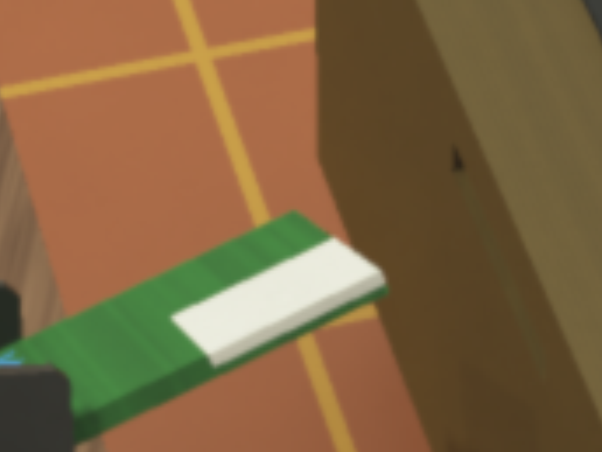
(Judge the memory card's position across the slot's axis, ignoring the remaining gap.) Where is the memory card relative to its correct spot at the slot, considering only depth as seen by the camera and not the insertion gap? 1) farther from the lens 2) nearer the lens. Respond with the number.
1

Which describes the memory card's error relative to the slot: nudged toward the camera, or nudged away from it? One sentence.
It's nudged away from the camera.

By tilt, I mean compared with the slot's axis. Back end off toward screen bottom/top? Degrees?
Toward screen bottom, 14°

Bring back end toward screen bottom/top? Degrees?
Toward screen top, 14°

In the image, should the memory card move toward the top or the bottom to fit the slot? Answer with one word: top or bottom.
bottom

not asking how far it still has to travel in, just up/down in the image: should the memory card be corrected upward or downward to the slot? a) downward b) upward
a

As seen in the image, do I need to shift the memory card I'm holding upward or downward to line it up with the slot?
downward
